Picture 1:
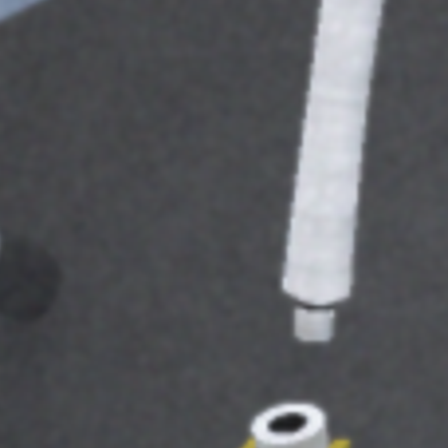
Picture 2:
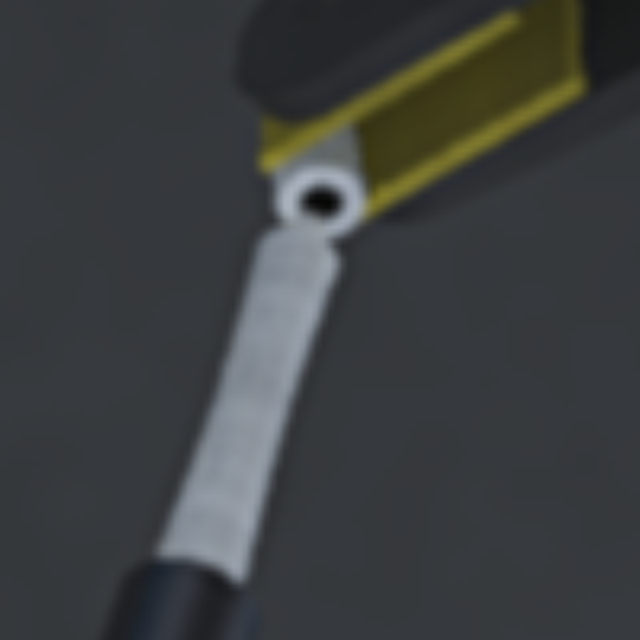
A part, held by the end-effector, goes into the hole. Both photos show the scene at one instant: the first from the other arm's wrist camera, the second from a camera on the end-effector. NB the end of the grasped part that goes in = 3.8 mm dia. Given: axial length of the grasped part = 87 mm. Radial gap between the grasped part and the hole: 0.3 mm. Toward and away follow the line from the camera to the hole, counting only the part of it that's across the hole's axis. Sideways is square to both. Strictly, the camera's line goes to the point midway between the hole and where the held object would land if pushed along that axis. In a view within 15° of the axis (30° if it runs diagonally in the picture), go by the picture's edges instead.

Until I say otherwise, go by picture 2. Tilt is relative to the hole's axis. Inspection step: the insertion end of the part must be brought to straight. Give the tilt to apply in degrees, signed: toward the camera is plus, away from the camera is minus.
4°
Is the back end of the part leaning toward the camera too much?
Yes
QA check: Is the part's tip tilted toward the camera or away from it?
The tip is tilted 4° away from the camera.
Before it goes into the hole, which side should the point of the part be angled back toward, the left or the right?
It should be angled back toward the left.
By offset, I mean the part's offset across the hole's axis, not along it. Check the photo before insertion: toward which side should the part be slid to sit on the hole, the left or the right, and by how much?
The right, 1.8 mm
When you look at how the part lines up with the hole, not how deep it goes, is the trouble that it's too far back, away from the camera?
No
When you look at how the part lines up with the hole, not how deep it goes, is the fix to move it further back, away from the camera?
Yes
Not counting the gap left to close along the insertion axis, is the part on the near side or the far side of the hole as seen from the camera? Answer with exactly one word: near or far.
near
